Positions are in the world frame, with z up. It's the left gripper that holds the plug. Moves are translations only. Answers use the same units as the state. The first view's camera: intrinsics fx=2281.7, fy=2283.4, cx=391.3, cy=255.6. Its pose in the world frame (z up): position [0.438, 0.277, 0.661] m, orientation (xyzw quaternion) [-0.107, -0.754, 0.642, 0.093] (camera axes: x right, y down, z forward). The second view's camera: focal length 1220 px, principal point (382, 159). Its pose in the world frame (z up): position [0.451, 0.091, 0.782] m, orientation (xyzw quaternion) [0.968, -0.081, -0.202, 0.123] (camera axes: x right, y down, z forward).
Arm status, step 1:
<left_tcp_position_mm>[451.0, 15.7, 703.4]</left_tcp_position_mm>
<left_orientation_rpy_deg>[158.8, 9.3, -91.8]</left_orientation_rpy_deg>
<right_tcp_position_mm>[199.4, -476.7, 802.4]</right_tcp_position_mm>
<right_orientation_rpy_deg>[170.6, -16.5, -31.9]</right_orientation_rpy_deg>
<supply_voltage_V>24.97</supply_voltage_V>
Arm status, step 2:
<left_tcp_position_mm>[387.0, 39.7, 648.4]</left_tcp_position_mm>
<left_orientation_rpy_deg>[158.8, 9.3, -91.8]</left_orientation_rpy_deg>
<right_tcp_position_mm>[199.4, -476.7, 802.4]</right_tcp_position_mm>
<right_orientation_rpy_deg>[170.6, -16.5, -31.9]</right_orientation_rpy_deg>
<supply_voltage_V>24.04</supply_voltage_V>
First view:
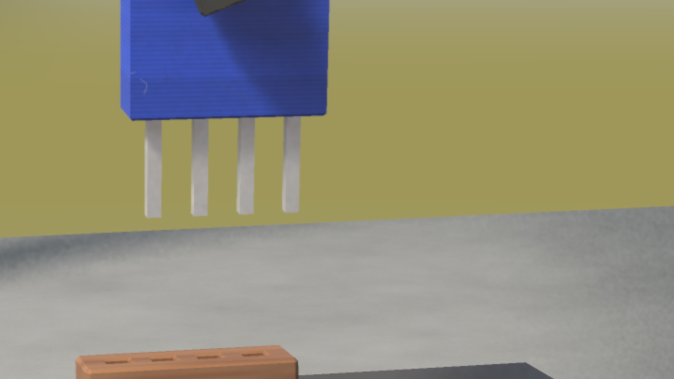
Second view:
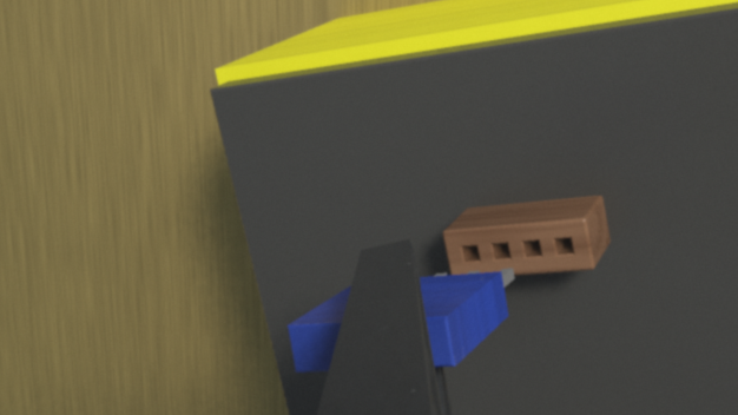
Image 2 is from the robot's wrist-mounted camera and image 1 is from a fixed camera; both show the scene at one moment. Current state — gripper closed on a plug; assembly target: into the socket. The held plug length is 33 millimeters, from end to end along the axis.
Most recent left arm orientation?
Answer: [158.8, 9.3, -91.8]
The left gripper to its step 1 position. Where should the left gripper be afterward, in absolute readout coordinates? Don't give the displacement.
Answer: [451.0, 15.7, 703.4]
